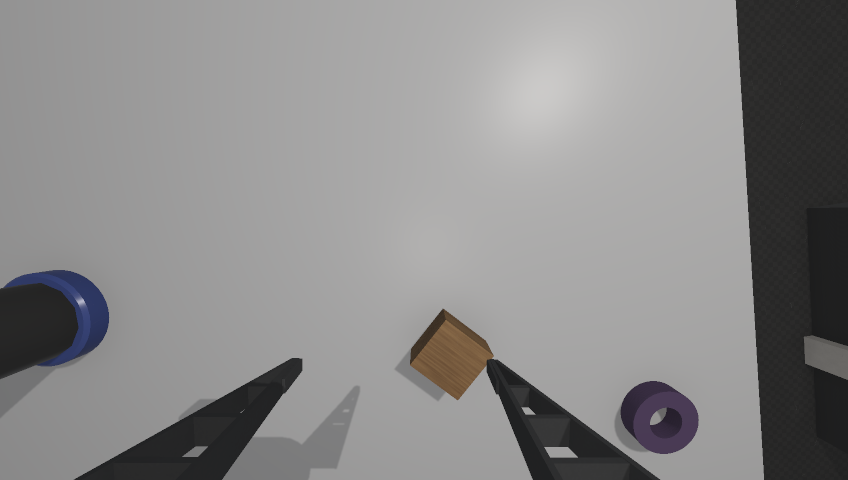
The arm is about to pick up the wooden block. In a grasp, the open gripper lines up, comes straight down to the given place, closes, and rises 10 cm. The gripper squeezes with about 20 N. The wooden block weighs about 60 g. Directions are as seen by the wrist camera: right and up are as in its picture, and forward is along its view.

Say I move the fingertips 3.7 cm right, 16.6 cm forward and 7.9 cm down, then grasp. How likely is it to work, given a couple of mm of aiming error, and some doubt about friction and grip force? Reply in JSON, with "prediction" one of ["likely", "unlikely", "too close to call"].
{"prediction": "unlikely"}
